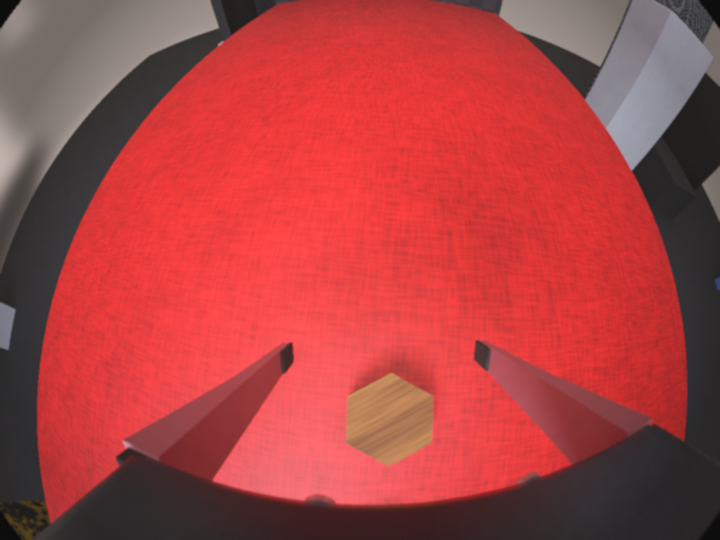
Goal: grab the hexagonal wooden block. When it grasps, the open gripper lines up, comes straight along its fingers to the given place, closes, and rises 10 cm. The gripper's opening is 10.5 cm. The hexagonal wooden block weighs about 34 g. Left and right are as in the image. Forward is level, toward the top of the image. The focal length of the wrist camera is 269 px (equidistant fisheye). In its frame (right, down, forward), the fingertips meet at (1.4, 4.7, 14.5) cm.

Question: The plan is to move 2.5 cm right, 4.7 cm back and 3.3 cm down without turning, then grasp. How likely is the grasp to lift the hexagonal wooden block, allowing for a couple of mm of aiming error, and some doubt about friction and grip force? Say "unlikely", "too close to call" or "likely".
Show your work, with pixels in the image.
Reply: Open fingertips: (341, 425) and (491, 415)
Their height above the table: 1.0 cm
Way in: clear.
The fingers overlap it by 1.7 cm from their tips.
Width at the pads: 5.4 cm
Once gripped, the pads press on it head-on.
Weight: about 34 g
Center of mass: (388, 418)
The pads can hold that.
Answer: likely
